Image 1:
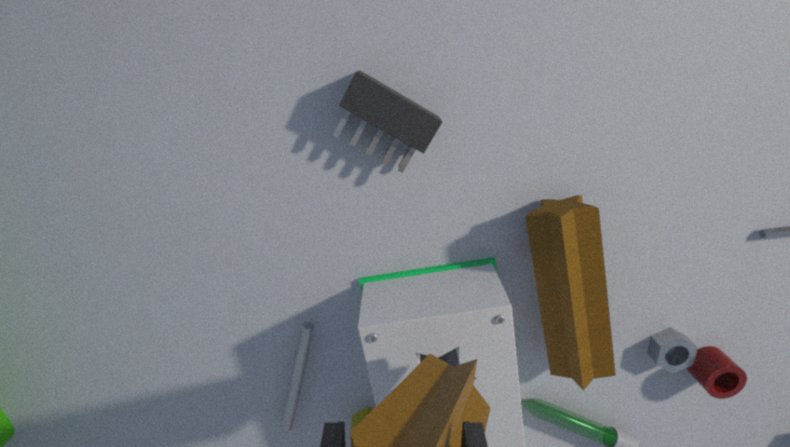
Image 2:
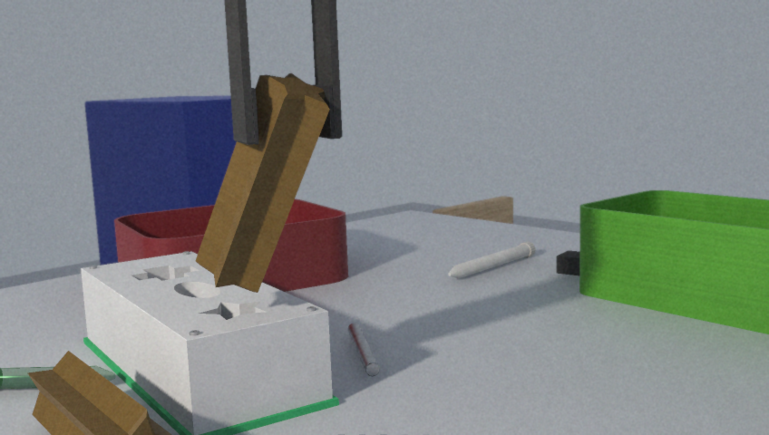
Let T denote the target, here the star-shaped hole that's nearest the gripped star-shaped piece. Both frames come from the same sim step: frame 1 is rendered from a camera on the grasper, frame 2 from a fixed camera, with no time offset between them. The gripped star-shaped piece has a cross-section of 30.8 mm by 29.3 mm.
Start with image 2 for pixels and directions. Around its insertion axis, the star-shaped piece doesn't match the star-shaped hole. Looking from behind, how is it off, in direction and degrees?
Clockwise by 10°
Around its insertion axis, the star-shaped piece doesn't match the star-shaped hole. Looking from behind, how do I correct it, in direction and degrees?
Counter-clockwise by 10°
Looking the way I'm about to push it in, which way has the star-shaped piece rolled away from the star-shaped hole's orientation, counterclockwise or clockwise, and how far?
Clockwise, 10°.
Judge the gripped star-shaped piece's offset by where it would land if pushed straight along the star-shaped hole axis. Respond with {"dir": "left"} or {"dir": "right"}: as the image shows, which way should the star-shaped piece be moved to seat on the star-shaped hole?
{"dir": "right"}
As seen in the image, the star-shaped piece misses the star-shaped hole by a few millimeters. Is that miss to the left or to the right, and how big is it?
To the left, 1 mm
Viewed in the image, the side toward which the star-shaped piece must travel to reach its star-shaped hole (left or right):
Right
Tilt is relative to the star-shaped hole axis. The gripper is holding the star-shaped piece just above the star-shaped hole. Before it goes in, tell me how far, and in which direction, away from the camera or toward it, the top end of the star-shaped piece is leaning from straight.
21 degrees, toward the camera
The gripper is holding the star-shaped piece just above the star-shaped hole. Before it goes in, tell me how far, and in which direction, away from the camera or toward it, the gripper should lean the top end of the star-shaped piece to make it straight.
21 degrees, away from the camera
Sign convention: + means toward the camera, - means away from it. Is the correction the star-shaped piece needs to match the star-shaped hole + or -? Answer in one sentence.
The correction is -.
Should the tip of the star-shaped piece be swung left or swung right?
It should be swung right.
